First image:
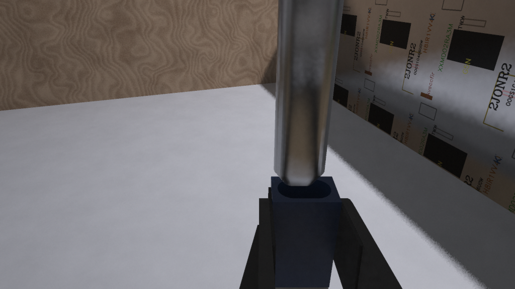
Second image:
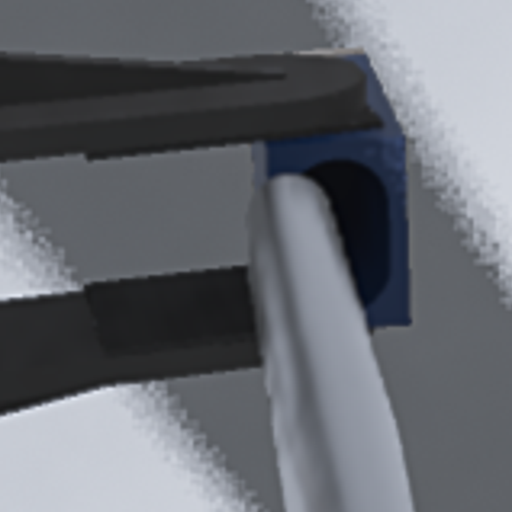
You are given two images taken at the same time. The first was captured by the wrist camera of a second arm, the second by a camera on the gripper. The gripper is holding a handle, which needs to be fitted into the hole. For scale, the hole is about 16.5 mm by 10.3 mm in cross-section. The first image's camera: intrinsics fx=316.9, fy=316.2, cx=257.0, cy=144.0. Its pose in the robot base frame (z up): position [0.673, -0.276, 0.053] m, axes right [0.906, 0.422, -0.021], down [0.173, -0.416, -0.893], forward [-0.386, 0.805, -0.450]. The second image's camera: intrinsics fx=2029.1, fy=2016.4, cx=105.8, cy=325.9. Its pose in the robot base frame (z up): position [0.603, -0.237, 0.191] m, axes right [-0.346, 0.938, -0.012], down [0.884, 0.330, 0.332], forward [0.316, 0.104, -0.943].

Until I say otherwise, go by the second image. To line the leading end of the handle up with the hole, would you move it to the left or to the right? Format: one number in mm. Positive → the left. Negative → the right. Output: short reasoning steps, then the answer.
Leading end at x=286, y=233, hole at x=339, y=237
Gap along the axis ≈ 6.4 mm
Pushed straight in, it lands at x=282, y=214
Its miss has a component of 49.1 px to the left
Scale that way ≈ 10.1 px/mm
Offset = 49.1 / 10.1 = 4.9 mm
=> -4.9
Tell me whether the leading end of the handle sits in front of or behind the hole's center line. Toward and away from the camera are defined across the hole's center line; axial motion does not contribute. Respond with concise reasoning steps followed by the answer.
The second image: leading end at x=286, y=233, hole at x=339, y=237
The first image: leading end at x=298, y=181, hole at x=304, y=188
Let g be the gap along the axis, d the offset away from the second image's camera, and s the offset to the right in the second image
s ≈ -4.9 mm
In the second image it looks -1.8 mm out along the axis: 0.32 g + 0.95 d + 0.03 s = -1.8
In the first image it looks 1.9 mm out along the axis: 0.82 g + 0.21 d + 0.53 s = 1.9
Solving: g = 6.5 mm, d = -3.9 mm
=> In front
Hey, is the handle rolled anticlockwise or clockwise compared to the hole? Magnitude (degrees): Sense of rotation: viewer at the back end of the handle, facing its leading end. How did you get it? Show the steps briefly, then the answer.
Across its leading end, its midline runs from x=262, y=235 to x=311, y=232
Matched to the hole, that would run from x=262, y=235 to x=311, y=232
So it's rolled about 0°
=> 0 degrees
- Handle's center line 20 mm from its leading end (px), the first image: x=302, y=115
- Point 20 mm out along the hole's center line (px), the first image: x=309, y=129
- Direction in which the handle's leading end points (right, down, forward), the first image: [0.00, 0.89, 0.45]
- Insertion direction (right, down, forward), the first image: [0.00, 0.89, 0.45]
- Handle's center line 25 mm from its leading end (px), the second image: x=307, y=324
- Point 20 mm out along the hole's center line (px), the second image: x=359, y=305
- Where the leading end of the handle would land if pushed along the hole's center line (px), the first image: x=296, y=199
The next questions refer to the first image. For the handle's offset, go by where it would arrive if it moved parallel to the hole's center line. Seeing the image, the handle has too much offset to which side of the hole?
The left
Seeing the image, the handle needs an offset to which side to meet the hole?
The right
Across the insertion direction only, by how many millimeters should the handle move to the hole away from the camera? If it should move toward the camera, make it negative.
+5.9 mm
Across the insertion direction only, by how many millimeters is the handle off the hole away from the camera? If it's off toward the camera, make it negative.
-5.9 mm
